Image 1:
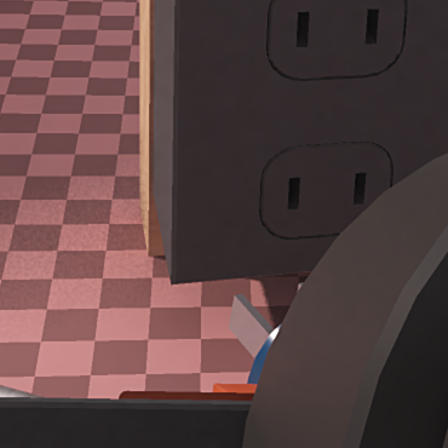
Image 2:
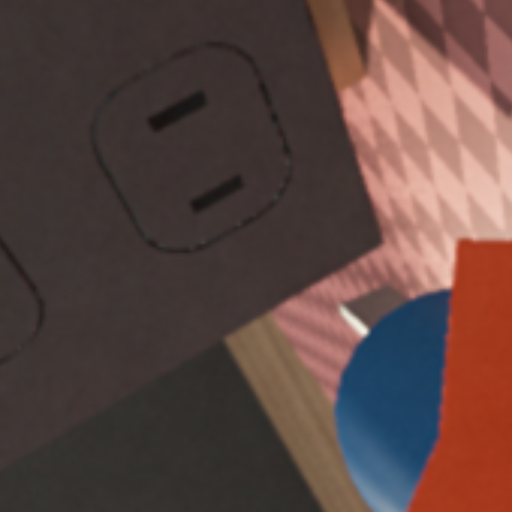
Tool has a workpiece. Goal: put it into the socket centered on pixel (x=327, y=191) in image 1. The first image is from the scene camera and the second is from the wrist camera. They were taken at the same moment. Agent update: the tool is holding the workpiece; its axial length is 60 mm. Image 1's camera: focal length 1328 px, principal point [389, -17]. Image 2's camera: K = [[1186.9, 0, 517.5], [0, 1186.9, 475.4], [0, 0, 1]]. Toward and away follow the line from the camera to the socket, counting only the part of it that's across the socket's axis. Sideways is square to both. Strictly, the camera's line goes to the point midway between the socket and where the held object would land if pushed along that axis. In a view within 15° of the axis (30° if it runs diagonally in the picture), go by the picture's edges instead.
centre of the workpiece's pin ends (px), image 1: [266, 303]
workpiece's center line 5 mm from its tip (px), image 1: [281, 319]
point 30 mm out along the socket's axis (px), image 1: [365, 284]
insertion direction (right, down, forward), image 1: [-0.26, -0.39, 0.88]
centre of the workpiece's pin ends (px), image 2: [378, 345]
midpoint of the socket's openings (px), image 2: [198, 154]
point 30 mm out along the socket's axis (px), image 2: [323, 309]
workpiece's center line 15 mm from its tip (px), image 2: [434, 397]
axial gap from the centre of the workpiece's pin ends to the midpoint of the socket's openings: 24.9 mm
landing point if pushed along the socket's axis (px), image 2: [280, 226]
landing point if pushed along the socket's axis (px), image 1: [243, 223]
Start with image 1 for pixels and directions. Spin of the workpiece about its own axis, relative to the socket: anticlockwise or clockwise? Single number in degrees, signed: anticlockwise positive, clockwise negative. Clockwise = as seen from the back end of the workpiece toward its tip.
-9
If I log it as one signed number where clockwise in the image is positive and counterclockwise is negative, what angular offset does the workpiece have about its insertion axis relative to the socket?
9°
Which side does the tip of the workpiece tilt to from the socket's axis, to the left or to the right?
left
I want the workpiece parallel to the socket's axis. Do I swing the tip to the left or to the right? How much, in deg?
right, 18°
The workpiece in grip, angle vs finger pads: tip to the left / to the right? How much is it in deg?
left, 20°
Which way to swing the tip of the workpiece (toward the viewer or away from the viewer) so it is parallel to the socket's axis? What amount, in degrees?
away, 6°
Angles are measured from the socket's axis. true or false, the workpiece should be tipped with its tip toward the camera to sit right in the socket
false
